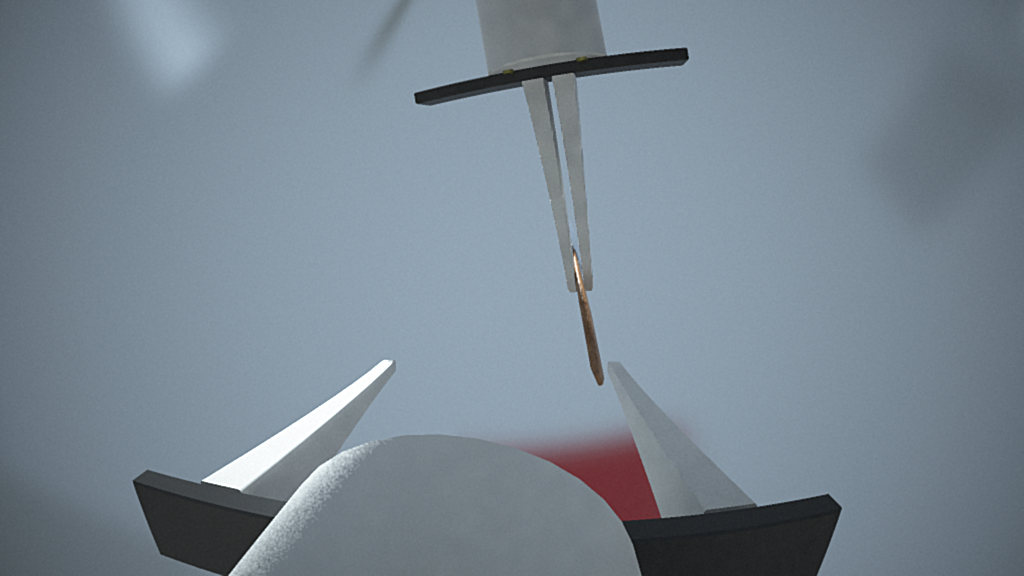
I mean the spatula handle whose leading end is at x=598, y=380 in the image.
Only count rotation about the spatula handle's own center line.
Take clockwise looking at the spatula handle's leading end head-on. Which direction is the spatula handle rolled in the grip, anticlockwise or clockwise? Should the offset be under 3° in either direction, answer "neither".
anticlockwise
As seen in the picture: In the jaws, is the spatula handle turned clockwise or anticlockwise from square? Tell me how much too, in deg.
9° anticlockwise
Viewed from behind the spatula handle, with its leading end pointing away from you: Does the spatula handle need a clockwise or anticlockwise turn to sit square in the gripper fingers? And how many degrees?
9° anticlockwise
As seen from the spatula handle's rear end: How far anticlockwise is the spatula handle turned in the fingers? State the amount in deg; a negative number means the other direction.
-9
